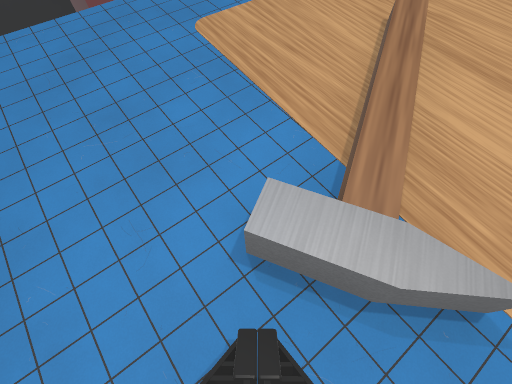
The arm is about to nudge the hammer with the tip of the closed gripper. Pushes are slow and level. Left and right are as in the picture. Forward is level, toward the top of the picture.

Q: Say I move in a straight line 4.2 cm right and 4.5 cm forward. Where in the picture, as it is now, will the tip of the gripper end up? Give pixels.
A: (347, 227)

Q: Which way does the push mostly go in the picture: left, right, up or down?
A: up

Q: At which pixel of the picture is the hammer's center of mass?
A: (355, 221)

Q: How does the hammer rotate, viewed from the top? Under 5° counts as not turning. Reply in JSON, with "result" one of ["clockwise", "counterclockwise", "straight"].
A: {"result": "straight"}

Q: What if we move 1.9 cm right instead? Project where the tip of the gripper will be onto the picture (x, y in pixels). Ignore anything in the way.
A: (309, 339)

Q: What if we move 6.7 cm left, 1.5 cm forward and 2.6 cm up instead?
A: (49, 284)
